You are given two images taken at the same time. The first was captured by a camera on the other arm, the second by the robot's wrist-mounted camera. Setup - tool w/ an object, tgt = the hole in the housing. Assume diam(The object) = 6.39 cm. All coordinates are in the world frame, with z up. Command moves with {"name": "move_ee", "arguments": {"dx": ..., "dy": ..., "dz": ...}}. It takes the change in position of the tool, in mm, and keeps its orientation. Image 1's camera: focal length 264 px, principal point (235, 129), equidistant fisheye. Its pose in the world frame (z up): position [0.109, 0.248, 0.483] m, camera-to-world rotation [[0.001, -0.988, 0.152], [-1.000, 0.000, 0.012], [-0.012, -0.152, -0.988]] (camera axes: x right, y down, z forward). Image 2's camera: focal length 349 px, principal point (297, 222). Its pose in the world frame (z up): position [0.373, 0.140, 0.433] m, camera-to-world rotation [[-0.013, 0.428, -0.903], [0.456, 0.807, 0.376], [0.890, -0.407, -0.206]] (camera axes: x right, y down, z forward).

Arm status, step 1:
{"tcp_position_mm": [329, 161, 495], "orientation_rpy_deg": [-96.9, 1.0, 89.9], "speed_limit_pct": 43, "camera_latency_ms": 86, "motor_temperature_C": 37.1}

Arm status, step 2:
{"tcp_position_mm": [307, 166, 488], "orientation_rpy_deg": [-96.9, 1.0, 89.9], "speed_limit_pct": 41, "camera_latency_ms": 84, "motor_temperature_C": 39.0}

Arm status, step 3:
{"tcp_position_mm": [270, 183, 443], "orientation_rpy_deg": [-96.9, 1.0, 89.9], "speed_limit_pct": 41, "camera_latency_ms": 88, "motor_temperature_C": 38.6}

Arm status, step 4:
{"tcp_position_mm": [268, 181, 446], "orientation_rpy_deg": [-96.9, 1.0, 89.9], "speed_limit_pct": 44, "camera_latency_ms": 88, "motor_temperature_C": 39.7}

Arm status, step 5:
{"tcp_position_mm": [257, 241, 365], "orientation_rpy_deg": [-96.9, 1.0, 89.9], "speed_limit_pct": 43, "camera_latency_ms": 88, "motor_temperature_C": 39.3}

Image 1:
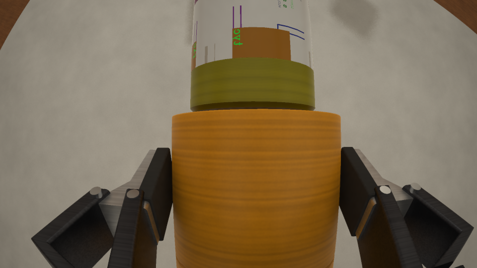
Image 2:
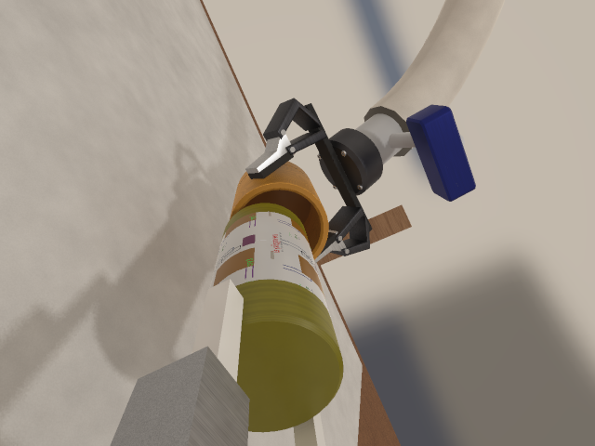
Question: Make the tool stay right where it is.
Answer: {"name": "move_ee", "arguments": {"dx": 0, "dy": 0, "dz": 0}}

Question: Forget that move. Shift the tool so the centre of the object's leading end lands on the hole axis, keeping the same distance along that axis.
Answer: {"name": "move_ee", "arguments": {"dx": -2, "dy": -1, "dz": 13}}
